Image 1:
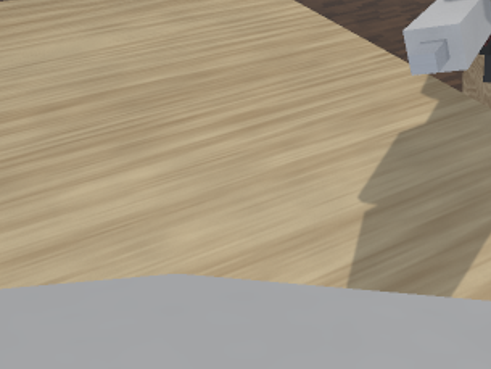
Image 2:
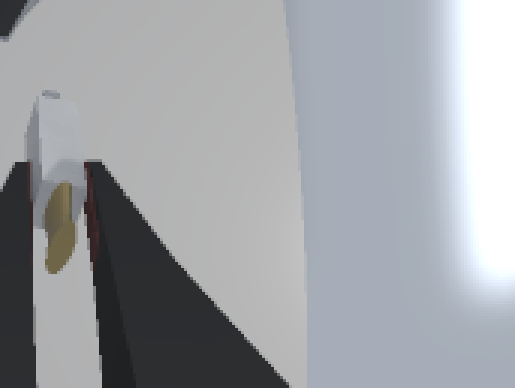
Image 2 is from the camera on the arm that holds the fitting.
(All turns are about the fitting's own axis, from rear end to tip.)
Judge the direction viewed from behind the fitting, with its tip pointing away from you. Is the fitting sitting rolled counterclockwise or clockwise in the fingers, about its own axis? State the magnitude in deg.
Clockwise, 14°
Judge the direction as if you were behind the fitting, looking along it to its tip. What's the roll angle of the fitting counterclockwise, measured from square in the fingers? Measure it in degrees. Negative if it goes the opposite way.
-14
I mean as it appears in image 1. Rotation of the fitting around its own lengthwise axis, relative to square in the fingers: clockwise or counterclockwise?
Counterclockwise
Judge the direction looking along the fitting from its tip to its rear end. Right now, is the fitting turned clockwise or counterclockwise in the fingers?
Counterclockwise
